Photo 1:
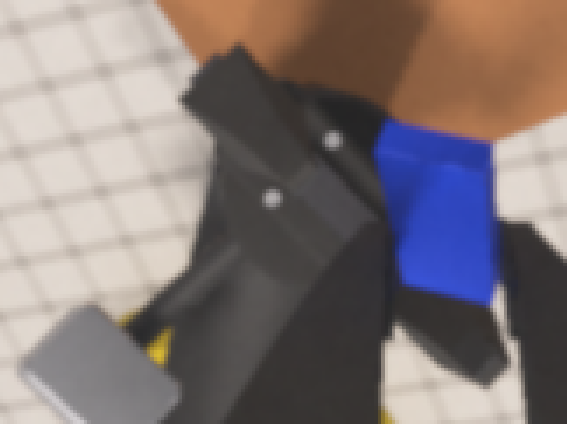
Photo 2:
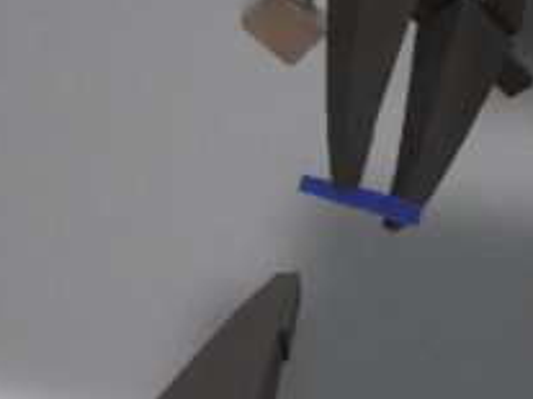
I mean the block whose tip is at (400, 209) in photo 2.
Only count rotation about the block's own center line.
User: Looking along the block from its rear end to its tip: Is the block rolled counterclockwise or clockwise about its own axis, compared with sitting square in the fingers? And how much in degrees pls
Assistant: clockwise, 16.8°
